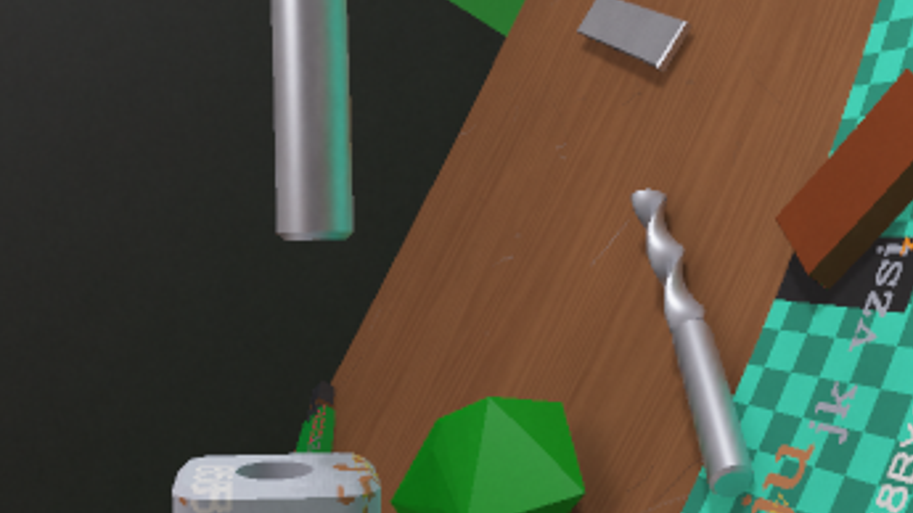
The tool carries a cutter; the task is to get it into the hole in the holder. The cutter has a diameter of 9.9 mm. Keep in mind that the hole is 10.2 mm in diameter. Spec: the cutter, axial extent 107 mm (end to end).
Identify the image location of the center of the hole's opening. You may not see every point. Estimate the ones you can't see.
(274, 470)

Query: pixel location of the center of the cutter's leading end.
(315, 239)

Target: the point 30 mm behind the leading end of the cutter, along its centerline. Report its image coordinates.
(309, 12)

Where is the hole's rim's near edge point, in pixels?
(273, 479)

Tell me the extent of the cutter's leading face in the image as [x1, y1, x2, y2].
[285, 239, 345, 240]

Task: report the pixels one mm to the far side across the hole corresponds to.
1.8

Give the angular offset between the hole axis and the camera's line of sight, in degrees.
76°

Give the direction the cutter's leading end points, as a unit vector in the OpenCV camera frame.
[0.02, 1.00, 0.04]

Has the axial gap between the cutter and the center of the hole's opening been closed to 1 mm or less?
no

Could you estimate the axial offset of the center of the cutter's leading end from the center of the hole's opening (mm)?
30.0 mm

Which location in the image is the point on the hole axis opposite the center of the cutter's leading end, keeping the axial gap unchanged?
(268, 241)

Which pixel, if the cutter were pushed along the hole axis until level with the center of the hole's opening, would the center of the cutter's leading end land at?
(320, 465)

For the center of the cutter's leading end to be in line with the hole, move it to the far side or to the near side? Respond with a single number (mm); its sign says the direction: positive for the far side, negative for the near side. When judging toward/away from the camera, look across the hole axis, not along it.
-1.8

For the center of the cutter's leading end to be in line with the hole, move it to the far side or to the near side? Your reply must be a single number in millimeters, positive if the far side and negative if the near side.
-1.8
